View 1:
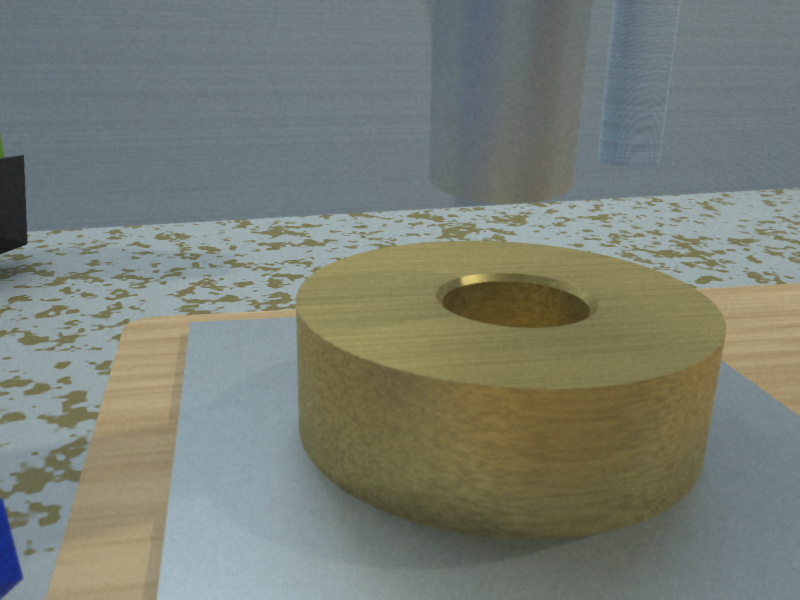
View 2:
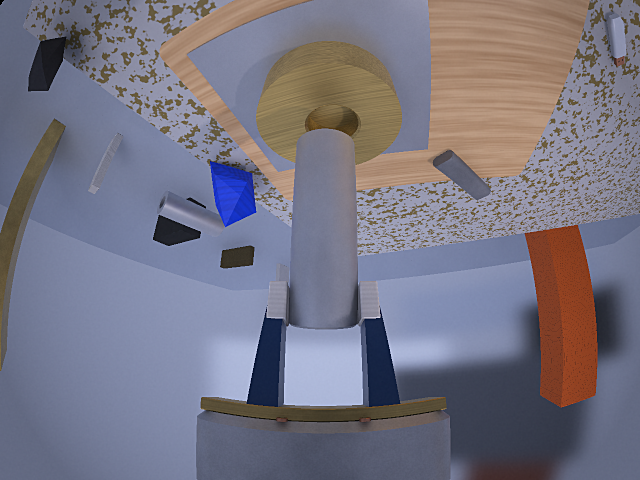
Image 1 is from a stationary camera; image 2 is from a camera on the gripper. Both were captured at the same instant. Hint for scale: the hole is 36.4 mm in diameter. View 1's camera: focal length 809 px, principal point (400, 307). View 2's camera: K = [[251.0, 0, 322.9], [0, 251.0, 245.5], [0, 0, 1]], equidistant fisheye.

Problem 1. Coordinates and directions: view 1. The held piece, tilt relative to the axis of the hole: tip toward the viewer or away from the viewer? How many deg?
8° away

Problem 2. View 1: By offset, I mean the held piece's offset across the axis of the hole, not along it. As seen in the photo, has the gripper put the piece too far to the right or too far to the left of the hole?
It has put it too far to the left.

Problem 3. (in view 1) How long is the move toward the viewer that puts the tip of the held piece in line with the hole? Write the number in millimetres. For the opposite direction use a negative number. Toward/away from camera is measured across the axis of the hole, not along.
8

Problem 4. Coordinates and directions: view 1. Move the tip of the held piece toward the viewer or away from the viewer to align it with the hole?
Toward
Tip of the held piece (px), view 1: (500, 177)
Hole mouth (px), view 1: (515, 297)
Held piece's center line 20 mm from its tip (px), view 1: (505, 96)
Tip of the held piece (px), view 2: (325, 145)
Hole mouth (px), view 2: (333, 125)
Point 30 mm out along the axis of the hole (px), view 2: (333, 157)
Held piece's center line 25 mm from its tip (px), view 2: (325, 181)
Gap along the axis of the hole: 28 mm
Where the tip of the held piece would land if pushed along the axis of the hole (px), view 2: (325, 116)
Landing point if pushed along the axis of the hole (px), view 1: (493, 285)

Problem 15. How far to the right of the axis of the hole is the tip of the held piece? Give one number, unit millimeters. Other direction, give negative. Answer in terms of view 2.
-5

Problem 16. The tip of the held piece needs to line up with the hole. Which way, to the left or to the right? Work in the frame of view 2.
Right
